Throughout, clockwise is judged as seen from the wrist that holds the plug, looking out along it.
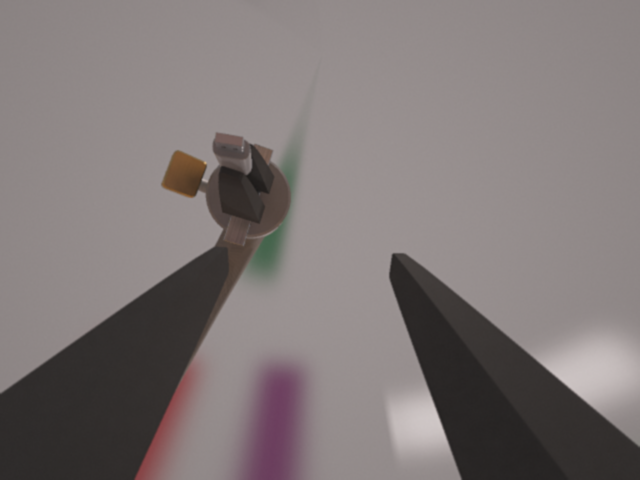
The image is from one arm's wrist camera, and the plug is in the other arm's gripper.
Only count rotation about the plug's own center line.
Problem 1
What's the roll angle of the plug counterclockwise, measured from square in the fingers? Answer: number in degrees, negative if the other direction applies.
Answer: -10

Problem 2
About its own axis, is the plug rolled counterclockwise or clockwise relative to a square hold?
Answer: clockwise
